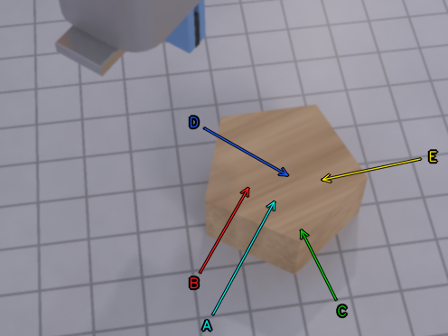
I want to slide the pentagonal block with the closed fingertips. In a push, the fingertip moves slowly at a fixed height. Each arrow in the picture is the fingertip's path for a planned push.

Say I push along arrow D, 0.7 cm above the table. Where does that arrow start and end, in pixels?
From (204, 128) to (287, 175)

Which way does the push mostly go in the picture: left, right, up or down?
right

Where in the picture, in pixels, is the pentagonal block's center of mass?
(280, 184)

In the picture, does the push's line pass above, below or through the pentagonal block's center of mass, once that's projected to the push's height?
Above it

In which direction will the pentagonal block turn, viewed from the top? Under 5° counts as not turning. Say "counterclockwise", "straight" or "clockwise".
clockwise
